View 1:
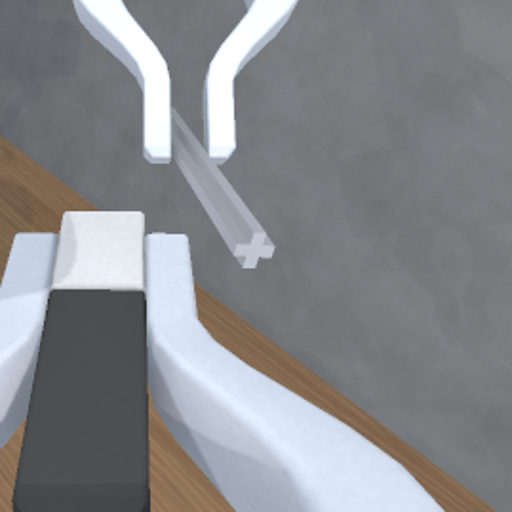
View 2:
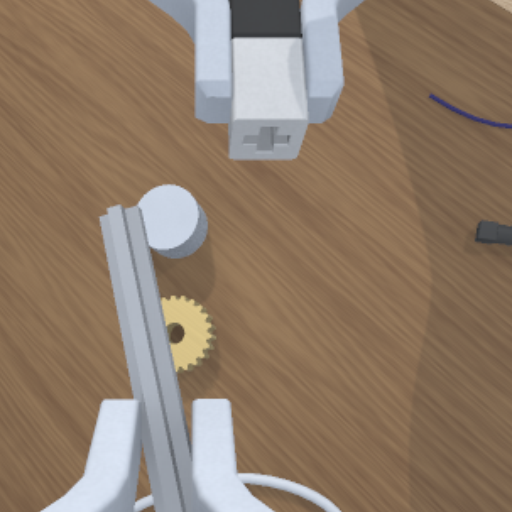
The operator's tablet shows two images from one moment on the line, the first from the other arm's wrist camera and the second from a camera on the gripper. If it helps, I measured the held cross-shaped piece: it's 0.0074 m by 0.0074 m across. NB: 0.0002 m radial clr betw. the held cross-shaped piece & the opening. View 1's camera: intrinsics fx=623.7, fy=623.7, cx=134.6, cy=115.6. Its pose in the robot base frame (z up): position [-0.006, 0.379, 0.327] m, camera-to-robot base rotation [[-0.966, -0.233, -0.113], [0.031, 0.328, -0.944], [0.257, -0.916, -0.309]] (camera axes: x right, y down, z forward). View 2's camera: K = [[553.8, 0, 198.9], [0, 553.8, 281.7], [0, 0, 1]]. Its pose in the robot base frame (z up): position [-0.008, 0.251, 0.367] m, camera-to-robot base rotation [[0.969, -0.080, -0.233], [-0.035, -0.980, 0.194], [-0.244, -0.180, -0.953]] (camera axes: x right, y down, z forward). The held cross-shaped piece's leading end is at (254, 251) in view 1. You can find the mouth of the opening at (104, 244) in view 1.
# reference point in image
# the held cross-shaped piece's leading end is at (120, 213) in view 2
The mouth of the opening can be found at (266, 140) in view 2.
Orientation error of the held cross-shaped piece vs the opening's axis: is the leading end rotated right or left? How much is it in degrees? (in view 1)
13° right
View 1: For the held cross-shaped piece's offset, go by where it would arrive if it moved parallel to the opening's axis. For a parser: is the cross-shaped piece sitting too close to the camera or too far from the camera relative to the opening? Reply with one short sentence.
It is too far from the camera.
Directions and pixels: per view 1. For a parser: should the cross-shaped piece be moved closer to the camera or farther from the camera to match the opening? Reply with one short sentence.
It should be moved closer to the camera.
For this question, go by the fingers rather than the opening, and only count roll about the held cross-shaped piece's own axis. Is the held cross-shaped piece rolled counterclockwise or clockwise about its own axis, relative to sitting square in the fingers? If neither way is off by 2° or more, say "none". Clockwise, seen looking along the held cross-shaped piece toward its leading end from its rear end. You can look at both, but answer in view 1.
counterclockwise
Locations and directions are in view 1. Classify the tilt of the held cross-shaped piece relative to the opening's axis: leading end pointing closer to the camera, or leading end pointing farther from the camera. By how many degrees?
2° closer
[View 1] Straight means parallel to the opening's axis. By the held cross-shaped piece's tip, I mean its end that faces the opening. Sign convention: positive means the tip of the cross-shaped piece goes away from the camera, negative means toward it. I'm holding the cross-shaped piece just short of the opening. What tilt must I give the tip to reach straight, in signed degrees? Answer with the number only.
2
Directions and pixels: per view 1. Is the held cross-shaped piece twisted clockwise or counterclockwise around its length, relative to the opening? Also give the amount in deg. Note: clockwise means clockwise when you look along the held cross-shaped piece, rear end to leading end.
12° counterclockwise
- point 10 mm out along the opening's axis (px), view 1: (106, 207)
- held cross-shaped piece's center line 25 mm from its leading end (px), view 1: (209, 183)
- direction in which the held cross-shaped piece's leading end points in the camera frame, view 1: [0.21, 0.38, -0.90]
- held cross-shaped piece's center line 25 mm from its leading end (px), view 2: (147, 346)
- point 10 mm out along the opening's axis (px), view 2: (269, 192)
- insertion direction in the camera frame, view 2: [0.00, -0.95, 0.31]
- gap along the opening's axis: 9.7 mm
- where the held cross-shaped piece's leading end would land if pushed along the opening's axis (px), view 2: (122, 166)
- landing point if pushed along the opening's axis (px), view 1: (264, 288)
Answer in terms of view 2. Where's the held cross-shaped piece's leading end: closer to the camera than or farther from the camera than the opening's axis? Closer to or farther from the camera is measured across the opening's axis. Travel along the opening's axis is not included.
farther
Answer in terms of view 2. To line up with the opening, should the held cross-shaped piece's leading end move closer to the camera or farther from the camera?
closer
